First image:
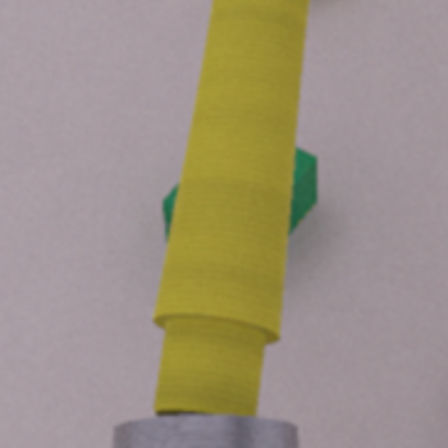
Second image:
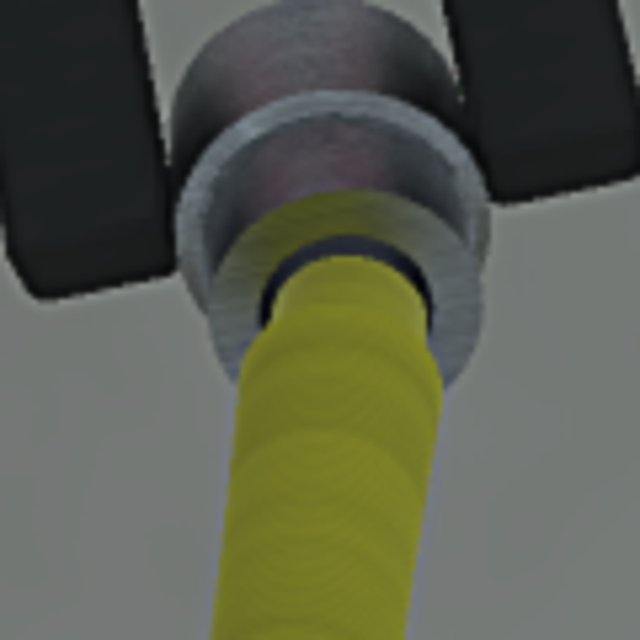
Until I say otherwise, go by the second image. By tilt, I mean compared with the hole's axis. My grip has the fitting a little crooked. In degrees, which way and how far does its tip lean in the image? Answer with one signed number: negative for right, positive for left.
-9°

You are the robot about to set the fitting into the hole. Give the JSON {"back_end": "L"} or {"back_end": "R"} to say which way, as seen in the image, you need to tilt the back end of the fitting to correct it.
{"back_end": "R"}
